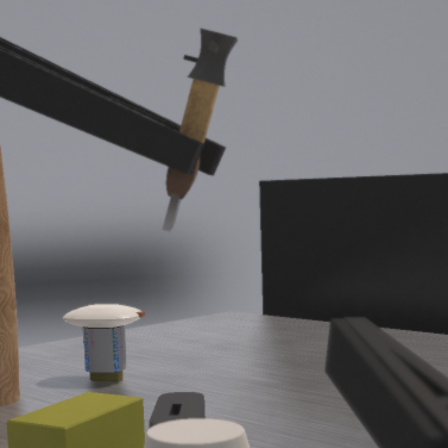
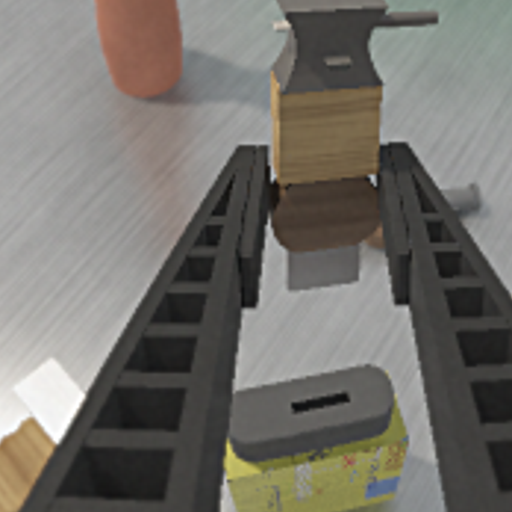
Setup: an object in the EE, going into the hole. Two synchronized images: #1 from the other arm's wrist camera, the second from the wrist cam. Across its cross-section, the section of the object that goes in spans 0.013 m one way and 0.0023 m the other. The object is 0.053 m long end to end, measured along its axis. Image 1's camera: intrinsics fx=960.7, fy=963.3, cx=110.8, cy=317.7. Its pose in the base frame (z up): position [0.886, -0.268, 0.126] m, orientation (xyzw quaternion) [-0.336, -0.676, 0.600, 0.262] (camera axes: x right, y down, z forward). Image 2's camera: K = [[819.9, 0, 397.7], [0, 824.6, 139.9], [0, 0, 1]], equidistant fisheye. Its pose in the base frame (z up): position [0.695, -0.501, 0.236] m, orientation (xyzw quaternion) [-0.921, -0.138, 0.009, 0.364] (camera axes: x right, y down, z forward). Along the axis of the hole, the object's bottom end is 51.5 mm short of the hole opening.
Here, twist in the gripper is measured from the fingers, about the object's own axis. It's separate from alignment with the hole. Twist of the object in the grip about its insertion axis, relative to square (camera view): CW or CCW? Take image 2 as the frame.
CCW

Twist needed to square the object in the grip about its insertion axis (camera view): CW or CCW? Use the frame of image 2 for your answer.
CW

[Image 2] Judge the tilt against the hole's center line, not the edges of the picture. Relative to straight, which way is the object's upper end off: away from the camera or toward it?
Its upper end is off away from the camera.

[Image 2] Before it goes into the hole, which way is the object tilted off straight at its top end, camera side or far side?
Far side
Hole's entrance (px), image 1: x=175, y=409
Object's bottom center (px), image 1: x=168, y=227
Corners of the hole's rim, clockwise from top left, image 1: x=172, y=403, x=182, y=403, x=178, y=415, x=168, y=415
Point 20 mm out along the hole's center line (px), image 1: x=172, y=340
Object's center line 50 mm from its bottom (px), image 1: x=216, y=45
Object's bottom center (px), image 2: x=322, y=283
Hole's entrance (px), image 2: x=320, y=402
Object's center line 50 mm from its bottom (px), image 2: x=328, y=16
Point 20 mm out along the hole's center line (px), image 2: x=321, y=363
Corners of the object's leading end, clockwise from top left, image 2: x=286, y=284, x=354, y=275, x=357, y=282, x=289, y=292
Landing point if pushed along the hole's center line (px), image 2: x=320, y=402
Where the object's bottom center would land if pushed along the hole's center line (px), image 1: x=175, y=409
